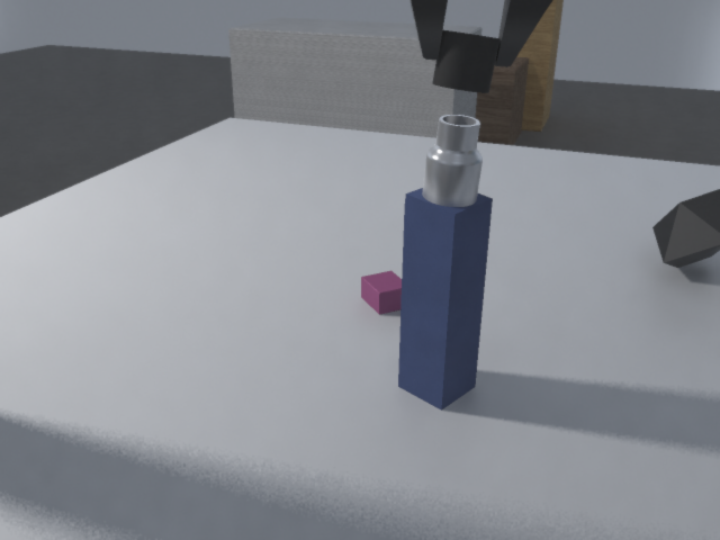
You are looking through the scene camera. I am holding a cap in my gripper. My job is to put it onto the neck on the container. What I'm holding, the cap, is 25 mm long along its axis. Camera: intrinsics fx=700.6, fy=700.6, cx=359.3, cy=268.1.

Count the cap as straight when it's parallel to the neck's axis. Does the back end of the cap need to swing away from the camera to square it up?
No

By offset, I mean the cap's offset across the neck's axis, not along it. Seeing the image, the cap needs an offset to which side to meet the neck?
The right

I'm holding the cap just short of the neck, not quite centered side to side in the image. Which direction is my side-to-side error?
Leftward.

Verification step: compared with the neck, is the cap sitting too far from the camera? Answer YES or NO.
NO

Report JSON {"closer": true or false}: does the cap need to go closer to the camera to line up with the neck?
{"closer": false}

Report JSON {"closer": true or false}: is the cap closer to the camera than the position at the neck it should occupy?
{"closer": true}

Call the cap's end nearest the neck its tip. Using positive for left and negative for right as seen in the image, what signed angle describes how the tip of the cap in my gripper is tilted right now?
3°

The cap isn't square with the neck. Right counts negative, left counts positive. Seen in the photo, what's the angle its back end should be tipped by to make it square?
3°

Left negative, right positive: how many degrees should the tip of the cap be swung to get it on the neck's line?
3°
